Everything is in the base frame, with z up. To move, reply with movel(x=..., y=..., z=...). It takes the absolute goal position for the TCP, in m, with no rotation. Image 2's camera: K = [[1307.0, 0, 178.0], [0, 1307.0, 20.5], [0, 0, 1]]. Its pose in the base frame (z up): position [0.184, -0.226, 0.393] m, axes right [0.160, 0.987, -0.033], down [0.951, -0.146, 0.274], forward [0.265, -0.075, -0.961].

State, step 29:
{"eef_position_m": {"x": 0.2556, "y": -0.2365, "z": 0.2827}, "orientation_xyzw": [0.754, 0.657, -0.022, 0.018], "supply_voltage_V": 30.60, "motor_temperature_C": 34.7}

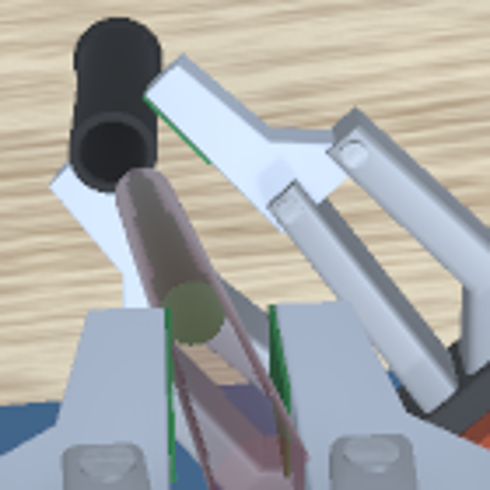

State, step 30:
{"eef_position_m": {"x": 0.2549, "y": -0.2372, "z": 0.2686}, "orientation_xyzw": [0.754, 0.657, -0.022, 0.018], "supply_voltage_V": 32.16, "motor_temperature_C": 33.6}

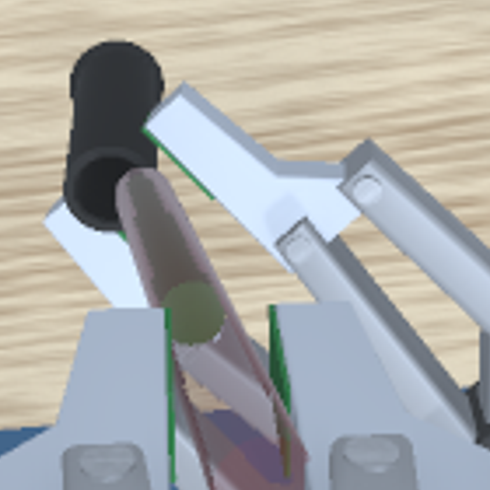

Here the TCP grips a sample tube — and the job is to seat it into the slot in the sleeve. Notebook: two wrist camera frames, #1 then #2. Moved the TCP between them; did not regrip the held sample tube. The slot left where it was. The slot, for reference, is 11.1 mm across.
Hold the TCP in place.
movel(x=0.2549, y=-0.2372, z=0.2686)
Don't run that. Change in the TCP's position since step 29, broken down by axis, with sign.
{"x": -0.0007, "y": -0.0007, "z": -0.0141}
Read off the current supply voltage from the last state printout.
32.16 V
